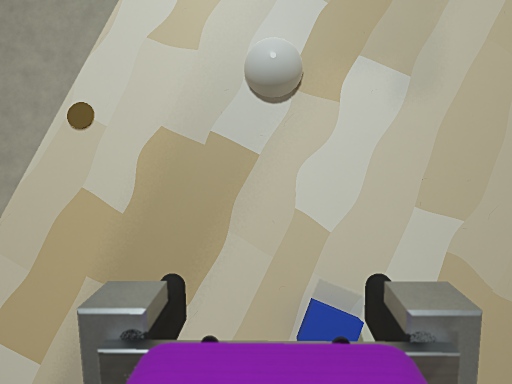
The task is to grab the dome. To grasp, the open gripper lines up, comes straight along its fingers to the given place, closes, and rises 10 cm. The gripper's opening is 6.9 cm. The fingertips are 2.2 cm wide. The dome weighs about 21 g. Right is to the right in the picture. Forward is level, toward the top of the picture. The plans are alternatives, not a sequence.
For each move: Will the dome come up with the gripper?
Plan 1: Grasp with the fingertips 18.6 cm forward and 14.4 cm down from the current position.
No
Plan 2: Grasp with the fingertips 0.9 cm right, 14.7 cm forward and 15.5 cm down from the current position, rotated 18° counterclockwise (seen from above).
No
